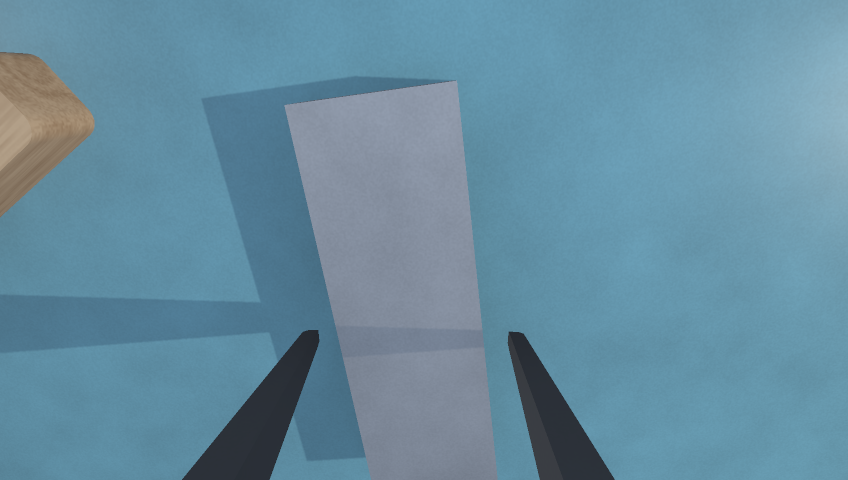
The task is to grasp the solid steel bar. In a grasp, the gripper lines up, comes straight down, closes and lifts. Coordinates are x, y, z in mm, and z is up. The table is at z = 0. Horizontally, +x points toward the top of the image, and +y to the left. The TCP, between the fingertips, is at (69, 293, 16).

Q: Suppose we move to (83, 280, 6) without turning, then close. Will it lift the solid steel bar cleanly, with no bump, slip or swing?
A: No

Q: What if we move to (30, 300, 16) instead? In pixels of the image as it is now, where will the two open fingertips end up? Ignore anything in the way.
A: (308, 435) and (480, 437)
